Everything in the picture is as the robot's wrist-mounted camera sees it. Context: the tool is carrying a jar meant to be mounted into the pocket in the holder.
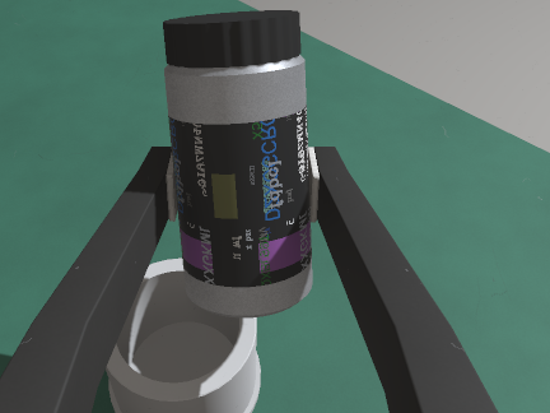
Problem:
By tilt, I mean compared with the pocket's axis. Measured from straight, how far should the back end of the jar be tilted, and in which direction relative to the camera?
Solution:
28.8°, toward the camera
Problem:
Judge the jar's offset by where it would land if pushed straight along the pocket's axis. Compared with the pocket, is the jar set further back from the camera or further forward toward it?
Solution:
Further forward
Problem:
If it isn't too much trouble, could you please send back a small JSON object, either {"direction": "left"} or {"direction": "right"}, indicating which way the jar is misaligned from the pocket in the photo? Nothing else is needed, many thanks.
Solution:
{"direction": "right"}
